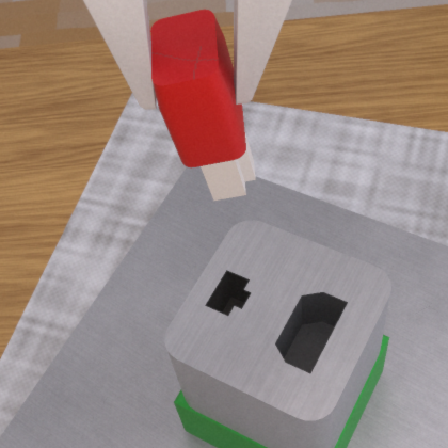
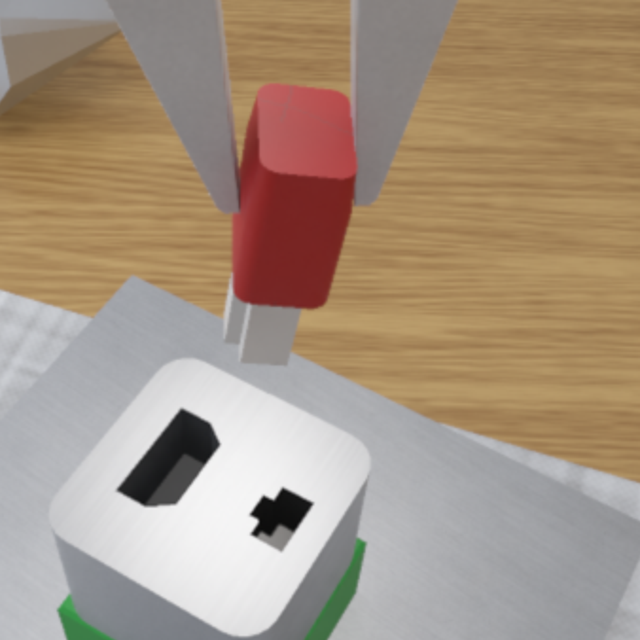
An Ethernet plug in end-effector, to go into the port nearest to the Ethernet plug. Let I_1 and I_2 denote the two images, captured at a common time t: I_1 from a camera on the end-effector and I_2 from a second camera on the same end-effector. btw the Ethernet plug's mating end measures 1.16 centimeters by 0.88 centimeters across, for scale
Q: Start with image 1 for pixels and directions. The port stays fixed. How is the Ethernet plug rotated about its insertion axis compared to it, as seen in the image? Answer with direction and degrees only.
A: counterclockwise 32 degrees
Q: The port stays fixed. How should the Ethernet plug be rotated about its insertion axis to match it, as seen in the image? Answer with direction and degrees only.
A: clockwise 32 degrees
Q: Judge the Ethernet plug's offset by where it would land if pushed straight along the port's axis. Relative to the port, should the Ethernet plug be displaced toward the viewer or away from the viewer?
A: Away from the viewer
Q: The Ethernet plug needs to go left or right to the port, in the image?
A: Left
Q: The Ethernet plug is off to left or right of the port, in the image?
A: Right
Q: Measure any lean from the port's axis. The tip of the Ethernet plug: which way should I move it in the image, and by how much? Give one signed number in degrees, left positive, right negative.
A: 7°
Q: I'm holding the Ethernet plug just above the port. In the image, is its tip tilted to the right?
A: Yes
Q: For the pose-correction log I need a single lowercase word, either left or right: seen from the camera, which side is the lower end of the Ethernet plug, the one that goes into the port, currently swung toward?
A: right
